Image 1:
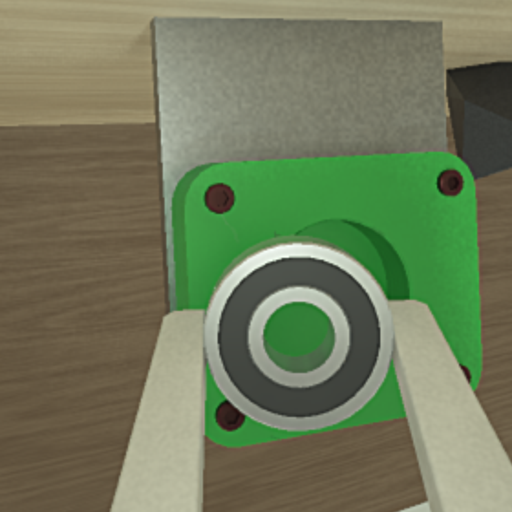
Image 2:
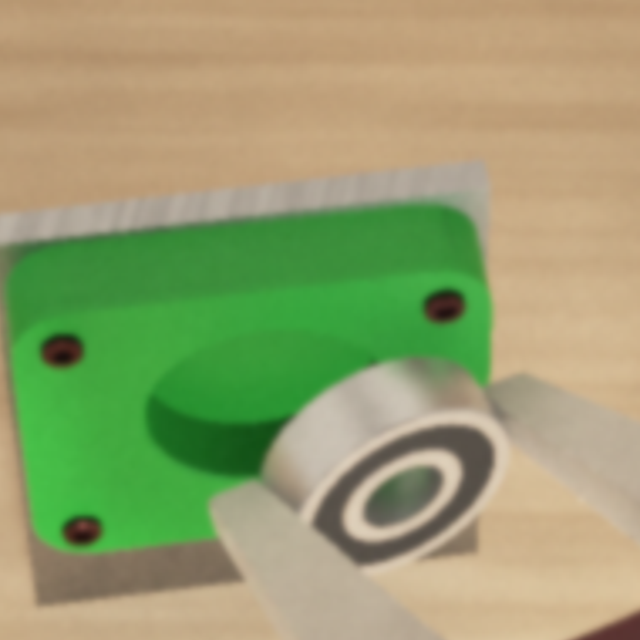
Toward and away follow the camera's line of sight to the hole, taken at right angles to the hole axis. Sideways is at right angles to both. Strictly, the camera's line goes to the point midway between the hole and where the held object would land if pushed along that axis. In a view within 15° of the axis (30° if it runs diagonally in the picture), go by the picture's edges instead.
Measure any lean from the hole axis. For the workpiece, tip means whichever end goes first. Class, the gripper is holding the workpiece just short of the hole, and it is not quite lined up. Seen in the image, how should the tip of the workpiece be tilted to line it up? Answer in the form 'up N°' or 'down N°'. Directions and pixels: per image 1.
down 9.3°

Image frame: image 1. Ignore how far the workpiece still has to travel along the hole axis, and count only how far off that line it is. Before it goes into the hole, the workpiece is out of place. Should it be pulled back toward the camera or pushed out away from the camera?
Pushed out

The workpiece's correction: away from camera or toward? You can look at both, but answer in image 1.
Away from the camera.

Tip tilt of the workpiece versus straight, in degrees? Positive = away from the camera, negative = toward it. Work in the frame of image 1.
+15.8°

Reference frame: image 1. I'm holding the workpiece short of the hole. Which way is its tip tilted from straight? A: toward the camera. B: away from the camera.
B

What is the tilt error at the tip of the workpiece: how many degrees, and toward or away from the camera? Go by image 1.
15.8° away from the camera

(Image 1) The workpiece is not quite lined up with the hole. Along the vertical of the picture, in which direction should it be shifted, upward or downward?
Upward
